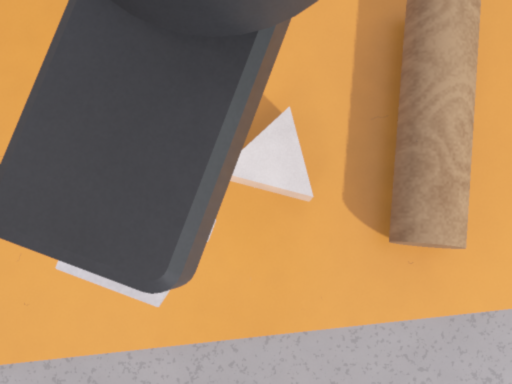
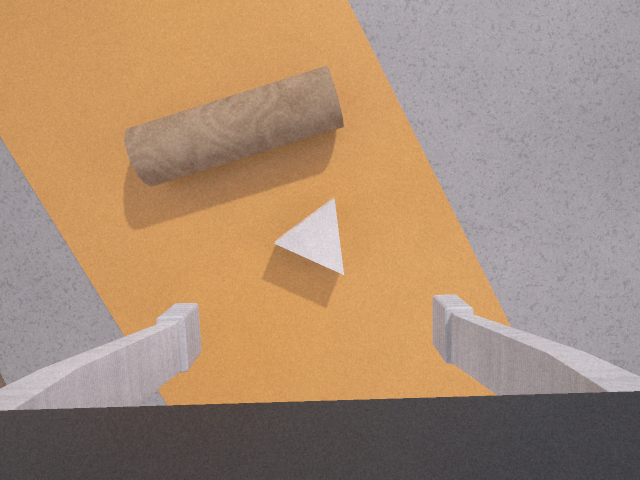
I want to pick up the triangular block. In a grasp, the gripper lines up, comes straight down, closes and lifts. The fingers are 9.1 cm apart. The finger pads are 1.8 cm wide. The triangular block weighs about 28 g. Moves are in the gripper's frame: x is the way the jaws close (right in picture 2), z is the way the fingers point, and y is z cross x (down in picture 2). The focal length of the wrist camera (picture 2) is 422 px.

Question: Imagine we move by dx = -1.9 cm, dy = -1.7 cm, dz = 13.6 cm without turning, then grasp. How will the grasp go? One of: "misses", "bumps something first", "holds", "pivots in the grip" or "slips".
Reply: holds
